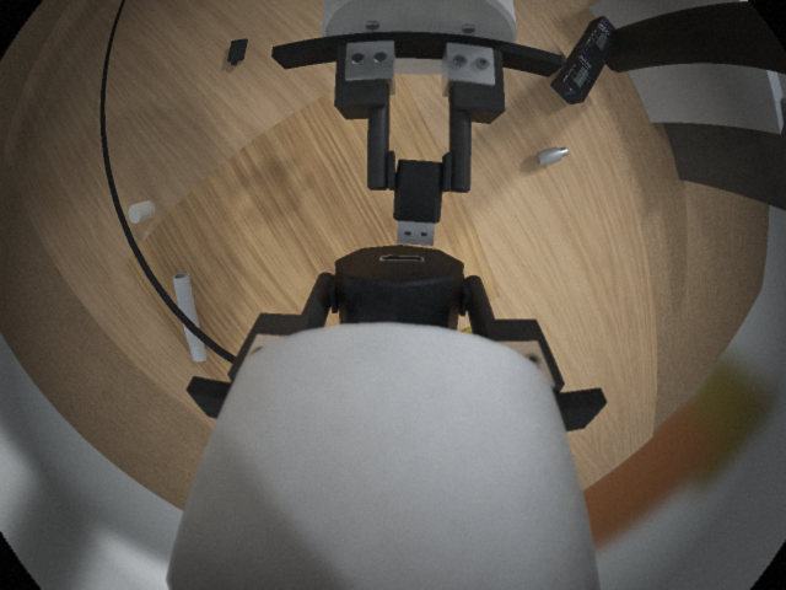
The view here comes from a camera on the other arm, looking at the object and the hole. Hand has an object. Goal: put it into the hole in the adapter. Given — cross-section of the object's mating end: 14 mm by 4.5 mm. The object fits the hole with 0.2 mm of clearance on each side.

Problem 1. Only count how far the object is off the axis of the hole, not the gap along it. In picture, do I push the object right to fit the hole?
No
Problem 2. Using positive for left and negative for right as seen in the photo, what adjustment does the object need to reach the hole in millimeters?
+4.8 mm
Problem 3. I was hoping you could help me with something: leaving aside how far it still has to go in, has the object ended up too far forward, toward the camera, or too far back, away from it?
back
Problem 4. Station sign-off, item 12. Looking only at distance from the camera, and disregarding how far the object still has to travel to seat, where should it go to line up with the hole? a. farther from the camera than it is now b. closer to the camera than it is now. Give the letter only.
b
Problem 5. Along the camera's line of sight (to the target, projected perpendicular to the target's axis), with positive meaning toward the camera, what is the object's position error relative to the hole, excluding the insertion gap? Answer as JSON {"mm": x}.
{"mm": -8.4}
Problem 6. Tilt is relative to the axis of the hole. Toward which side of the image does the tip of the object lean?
Left
